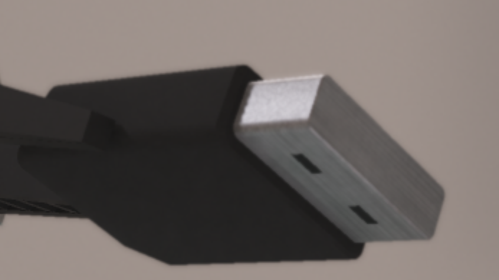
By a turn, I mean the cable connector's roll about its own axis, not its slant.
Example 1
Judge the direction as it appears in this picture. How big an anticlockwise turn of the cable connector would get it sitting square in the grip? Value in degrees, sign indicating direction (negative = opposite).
14

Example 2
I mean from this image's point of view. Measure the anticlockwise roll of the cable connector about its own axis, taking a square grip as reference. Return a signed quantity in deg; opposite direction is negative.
-14

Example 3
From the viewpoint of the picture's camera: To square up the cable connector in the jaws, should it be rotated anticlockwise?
Yes
